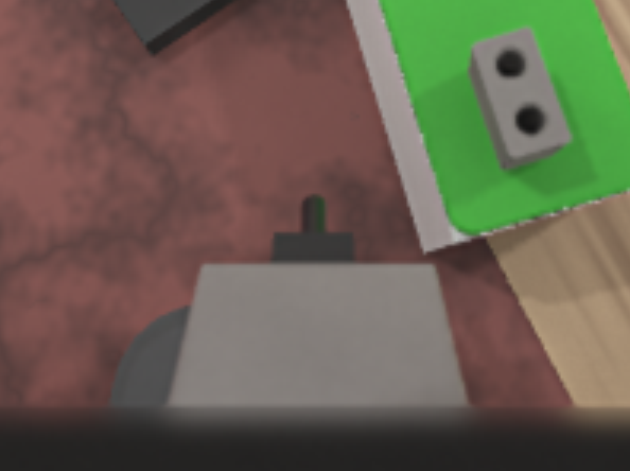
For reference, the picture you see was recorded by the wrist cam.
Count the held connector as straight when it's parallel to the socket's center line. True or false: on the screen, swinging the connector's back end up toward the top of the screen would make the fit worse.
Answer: False
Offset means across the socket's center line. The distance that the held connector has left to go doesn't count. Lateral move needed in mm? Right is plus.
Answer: 28 mm
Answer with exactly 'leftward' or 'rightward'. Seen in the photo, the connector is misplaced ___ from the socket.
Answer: leftward
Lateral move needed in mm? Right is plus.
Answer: 28 mm
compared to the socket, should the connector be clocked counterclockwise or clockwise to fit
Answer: counterclockwise
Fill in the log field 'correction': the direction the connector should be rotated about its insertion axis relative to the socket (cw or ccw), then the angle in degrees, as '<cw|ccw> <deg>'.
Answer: ccw 18
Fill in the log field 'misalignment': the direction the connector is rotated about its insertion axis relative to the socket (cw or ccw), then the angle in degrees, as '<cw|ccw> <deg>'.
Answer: cw 18
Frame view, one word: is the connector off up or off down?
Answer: down
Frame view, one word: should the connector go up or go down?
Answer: up
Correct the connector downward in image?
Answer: No
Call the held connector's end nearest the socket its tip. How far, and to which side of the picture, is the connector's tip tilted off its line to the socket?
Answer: 6° to the left
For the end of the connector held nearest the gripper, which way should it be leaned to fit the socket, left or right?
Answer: left
